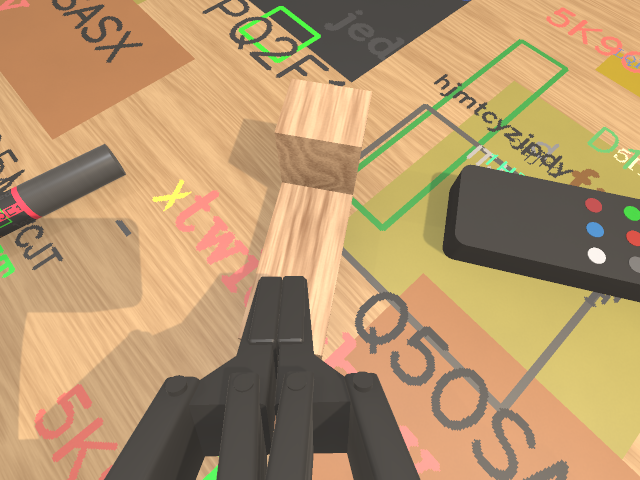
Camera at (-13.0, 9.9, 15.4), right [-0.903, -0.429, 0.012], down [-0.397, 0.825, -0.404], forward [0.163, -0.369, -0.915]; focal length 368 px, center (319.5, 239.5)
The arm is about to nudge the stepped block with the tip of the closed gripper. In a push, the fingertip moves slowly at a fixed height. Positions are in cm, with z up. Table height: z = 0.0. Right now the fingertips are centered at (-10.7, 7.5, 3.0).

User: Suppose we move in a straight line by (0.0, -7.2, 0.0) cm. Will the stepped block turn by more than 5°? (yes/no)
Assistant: yes

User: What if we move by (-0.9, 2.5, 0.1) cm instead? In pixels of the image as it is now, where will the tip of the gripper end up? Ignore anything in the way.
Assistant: (272, 387)

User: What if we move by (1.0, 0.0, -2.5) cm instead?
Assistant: (267, 307)

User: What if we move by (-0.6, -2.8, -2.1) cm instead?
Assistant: (331, 261)
